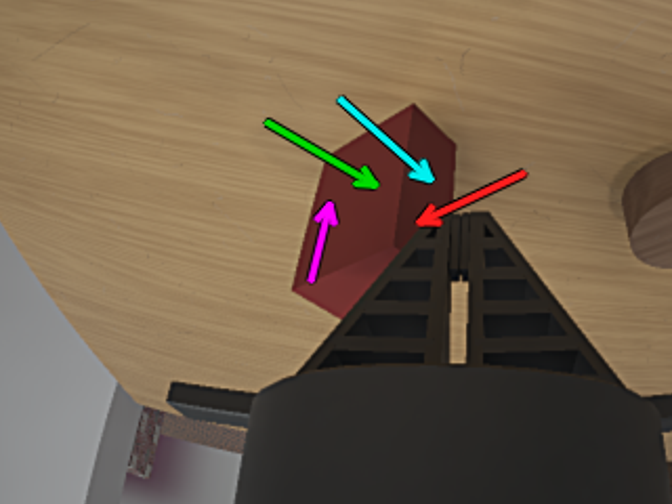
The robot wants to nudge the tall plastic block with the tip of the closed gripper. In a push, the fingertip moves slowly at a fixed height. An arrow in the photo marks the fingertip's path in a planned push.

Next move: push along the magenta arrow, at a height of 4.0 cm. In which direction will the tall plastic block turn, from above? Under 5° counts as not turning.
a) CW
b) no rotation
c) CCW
a
